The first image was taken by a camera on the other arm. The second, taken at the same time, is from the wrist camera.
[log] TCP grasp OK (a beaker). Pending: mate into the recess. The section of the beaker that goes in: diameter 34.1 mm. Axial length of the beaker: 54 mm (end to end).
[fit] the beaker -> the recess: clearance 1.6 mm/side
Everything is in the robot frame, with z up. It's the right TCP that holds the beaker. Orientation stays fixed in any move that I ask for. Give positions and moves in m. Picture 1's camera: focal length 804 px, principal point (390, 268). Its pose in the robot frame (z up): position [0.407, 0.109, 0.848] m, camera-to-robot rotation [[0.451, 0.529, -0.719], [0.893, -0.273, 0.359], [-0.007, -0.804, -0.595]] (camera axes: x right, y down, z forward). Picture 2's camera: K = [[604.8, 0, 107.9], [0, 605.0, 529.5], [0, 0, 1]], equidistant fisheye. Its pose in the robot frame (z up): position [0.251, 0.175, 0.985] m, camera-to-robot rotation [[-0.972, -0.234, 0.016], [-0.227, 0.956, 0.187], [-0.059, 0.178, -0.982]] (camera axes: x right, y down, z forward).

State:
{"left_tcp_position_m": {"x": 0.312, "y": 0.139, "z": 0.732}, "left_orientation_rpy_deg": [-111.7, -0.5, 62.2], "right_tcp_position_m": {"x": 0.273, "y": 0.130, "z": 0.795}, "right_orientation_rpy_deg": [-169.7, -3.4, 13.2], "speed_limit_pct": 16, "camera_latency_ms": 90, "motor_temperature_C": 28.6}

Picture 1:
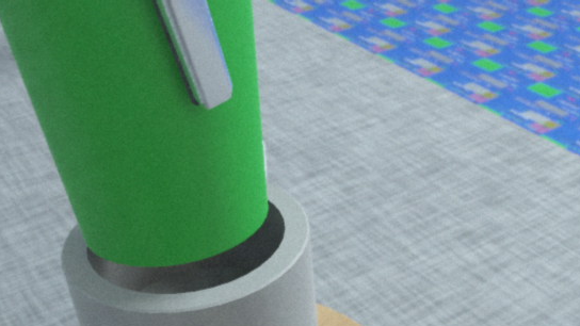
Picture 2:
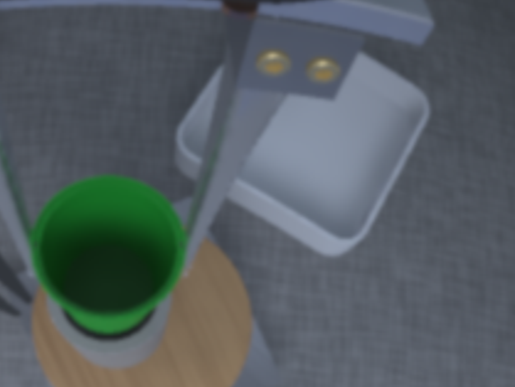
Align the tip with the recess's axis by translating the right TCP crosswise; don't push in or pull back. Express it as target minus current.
{"x": 0.000, "y": 0.001, "z": 0.000}
